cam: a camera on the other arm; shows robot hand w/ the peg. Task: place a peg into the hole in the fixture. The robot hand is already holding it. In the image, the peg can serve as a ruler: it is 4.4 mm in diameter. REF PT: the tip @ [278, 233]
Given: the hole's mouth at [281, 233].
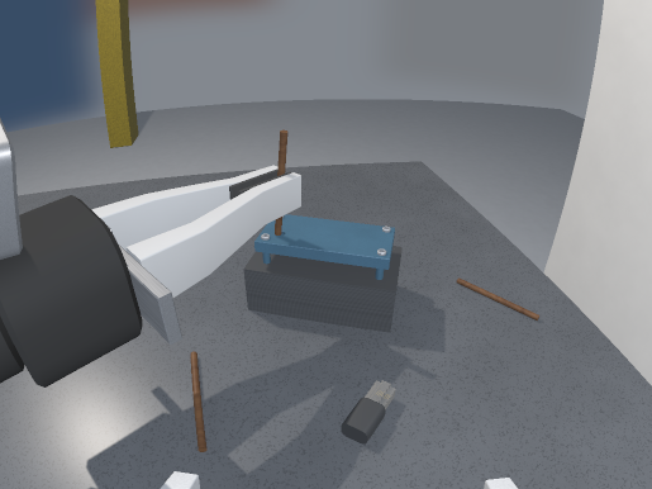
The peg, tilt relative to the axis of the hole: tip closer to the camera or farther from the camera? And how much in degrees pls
6 degrees farther
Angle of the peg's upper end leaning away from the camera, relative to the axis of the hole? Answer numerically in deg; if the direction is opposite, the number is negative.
-6
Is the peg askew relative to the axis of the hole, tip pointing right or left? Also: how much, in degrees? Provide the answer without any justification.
4 degrees left
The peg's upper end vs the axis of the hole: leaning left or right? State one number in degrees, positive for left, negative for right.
-4
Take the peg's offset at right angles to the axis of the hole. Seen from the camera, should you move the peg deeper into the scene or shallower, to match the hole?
Deeper
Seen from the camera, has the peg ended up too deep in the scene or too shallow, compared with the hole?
Too shallow
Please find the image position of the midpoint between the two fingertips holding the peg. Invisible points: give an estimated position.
[286, 185]
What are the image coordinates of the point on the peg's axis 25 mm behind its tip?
[279, 199]
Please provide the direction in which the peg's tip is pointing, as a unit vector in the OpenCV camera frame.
[-0.13, 0.80, 0.58]
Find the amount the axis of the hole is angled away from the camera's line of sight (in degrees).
61
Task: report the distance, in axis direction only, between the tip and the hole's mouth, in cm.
0.13
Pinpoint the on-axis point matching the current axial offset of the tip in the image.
[281, 231]
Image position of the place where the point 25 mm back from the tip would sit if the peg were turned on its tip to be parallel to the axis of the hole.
[276, 197]
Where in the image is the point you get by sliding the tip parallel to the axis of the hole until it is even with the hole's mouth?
[278, 235]
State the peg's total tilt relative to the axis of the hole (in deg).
8
